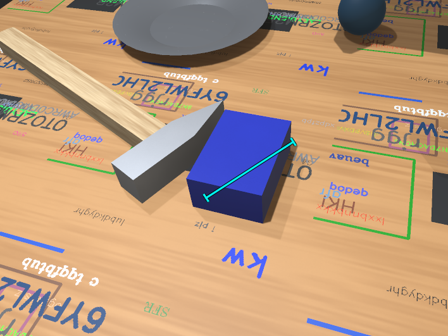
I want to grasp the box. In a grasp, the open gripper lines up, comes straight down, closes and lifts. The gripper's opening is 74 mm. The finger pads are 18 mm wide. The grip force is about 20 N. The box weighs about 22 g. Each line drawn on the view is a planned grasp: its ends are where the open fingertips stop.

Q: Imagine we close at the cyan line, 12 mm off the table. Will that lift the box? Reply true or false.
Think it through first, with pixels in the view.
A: Open fingertips: (206, 197) and (293, 141)
Way in: a finger hits the box at (287, 121).
Answer: false
